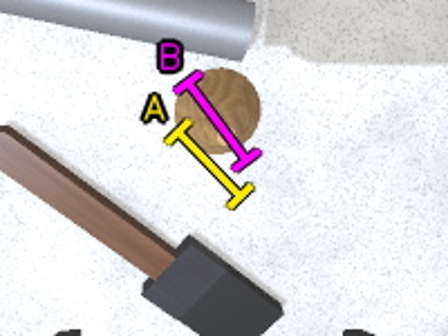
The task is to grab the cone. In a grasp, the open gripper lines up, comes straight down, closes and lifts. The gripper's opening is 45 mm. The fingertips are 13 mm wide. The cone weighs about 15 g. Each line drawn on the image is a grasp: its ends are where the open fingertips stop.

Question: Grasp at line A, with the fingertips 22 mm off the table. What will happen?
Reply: A finger catches its edge, and pushes it aside.
